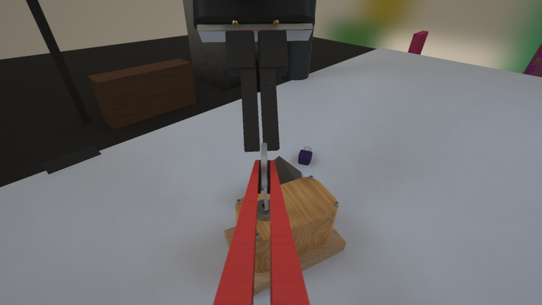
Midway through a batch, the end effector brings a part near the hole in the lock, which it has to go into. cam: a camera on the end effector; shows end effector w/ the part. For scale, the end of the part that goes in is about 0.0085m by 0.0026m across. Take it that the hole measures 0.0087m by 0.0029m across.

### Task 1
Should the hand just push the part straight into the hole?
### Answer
Not yet. Tilt the part's upper end 3° right, pivoting on its tip. Roll it 26° counterclockwise, as seen from its upper end. Shift the part 1 mm left and 2 mm away from the camera. Then push it straight in.
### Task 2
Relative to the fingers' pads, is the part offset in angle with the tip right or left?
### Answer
Right
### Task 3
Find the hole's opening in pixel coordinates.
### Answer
(265, 207)
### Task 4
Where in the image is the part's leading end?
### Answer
(266, 209)
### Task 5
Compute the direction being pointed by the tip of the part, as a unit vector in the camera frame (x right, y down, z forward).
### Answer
[0.01, 0.80, 0.60]
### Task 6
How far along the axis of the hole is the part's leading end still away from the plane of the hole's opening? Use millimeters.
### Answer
0 mm
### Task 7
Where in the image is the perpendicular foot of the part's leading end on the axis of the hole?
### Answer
(265, 207)
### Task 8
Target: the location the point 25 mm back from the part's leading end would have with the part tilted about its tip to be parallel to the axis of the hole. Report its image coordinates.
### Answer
(267, 185)
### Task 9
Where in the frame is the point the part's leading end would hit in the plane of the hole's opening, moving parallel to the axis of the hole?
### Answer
(266, 209)
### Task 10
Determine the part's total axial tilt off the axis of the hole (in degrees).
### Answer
3°
